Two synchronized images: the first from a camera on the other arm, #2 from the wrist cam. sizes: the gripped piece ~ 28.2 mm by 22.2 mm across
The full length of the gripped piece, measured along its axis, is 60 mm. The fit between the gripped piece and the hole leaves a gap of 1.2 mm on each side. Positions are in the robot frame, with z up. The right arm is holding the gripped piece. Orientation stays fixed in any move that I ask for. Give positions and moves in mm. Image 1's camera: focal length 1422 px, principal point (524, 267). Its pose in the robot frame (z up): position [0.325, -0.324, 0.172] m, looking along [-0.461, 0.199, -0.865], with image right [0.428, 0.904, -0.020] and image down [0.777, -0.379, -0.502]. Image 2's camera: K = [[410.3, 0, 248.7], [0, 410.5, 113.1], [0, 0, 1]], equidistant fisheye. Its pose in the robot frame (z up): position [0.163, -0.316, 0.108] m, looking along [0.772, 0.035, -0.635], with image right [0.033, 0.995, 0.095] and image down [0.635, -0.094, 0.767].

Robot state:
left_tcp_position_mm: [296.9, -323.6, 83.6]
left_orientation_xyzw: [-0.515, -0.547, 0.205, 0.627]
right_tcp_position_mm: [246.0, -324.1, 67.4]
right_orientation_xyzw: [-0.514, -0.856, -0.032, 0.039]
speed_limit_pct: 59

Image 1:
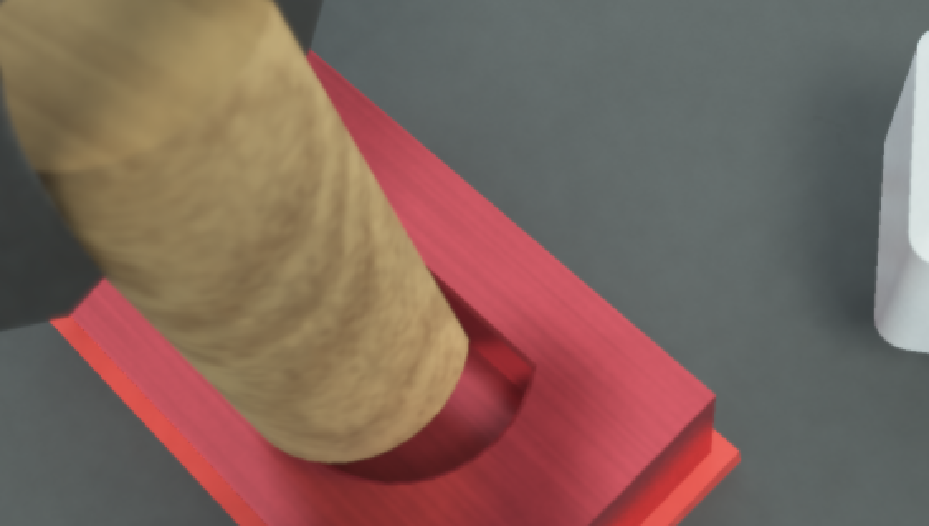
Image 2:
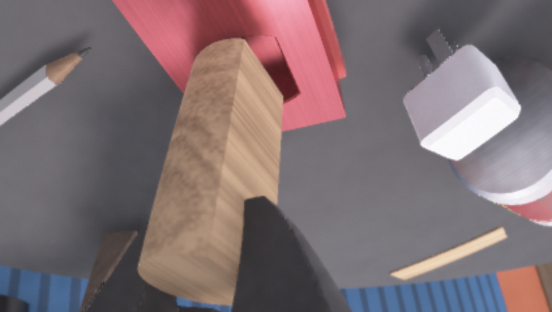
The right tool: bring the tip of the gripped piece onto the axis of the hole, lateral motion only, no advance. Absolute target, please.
[248.2, -319.1, 67.8]
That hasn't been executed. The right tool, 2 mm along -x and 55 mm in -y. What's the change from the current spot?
[-2.0, -55.0, 0.0]
